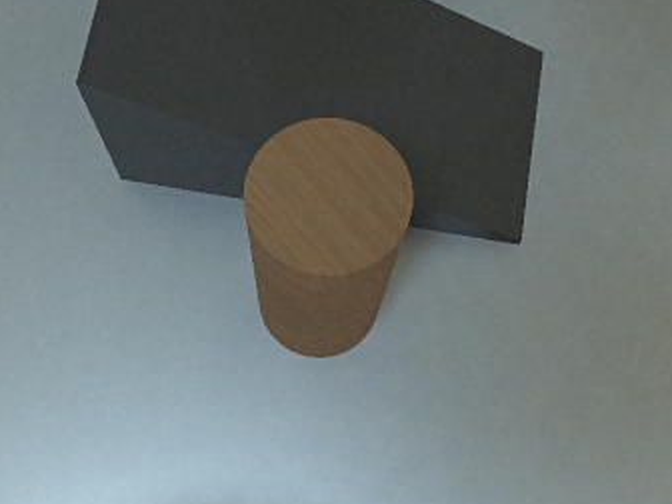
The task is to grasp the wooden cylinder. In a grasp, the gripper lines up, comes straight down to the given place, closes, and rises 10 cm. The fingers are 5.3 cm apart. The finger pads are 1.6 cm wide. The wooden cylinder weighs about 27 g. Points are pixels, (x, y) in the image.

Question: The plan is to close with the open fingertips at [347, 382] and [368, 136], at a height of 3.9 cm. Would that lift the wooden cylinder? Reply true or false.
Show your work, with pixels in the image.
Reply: Way in: clear.
The fingers overlap it by 2.6 cm from their tips.
Width at the pads: 2.9 cm
Once gripped, the pads press on it head-on.
Weight: about 27 g
Center of mass: [322, 255], 0.8 cm horizontally from the middle of where it's gripped
The pads can hold that.
Answer: true
